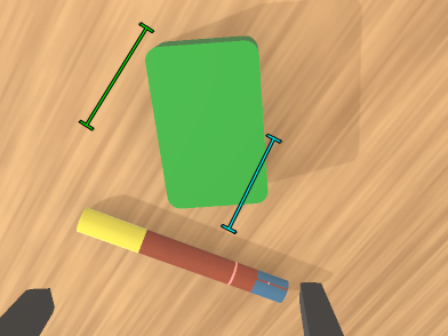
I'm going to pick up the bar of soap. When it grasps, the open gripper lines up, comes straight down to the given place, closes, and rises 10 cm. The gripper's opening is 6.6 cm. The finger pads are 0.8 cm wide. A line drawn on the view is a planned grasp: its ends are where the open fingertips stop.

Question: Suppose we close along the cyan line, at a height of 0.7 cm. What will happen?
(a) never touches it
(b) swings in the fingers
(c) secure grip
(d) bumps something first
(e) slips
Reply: e
